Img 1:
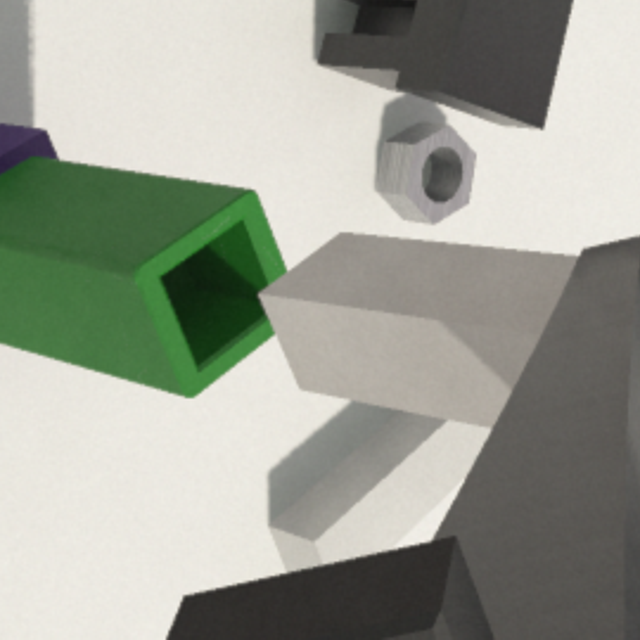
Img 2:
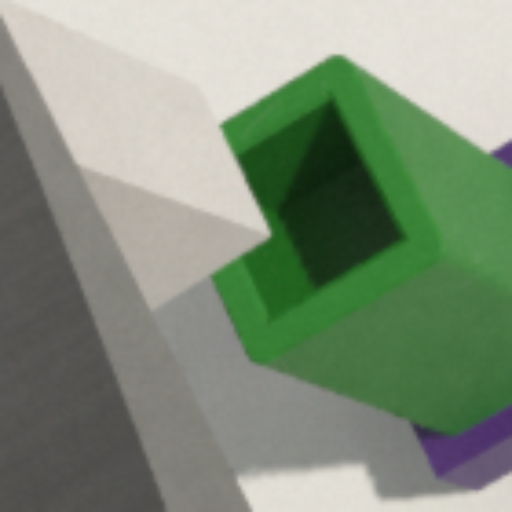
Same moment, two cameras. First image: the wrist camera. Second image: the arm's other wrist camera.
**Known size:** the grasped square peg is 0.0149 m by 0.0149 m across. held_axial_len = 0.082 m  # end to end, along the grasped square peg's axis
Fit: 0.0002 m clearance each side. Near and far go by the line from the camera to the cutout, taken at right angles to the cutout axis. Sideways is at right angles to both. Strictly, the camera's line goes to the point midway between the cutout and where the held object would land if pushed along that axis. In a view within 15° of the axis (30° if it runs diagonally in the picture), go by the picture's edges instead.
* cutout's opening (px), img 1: (223, 292)
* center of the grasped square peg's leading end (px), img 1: (320, 309)
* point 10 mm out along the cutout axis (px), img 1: (265, 301)
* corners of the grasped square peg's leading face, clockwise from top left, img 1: (258, 293), (341, 231), (379, 324), (299, 389)
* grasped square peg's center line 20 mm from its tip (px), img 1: (420, 324)
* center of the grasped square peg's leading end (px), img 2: (168, 202)
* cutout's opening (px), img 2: (298, 205)
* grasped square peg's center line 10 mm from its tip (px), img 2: (117, 183)
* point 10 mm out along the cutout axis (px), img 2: (260, 186)
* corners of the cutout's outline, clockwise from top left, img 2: (201, 175), (328, 97), (400, 237), (267, 316)
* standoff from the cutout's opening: 27.6 mm
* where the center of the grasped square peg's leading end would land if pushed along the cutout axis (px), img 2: (280, 255)
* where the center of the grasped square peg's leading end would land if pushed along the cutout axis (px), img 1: (196, 282)
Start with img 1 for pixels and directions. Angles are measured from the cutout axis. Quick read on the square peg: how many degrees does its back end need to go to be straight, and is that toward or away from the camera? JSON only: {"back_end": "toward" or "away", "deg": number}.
{"back_end": "away", "deg": 2}
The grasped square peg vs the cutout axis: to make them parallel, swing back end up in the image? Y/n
no
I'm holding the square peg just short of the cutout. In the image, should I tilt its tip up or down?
Up
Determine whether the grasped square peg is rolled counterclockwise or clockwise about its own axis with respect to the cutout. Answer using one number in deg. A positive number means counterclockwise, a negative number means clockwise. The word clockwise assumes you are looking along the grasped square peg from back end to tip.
0
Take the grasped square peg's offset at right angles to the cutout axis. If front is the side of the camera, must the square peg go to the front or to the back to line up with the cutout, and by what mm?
To the back, 5.0 mm.
